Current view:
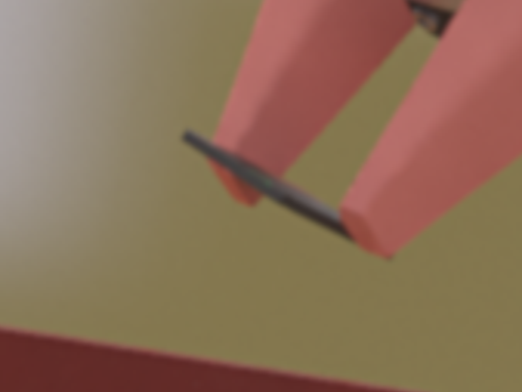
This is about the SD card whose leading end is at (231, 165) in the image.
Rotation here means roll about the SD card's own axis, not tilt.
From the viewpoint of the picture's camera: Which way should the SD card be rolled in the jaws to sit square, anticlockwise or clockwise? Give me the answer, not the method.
Anticlockwise
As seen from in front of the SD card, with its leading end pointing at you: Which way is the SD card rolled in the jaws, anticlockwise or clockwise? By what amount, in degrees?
Clockwise, 10°
